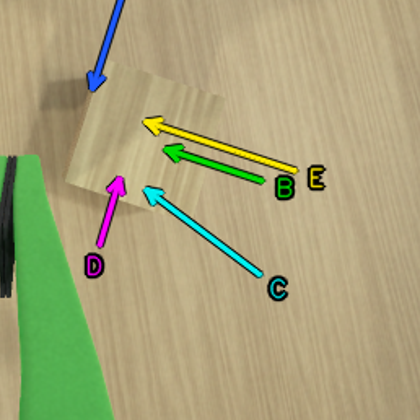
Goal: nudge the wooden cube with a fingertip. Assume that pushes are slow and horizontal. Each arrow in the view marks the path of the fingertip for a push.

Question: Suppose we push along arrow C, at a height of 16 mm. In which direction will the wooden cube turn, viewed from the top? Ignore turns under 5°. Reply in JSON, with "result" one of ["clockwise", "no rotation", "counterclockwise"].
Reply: {"result": "clockwise"}
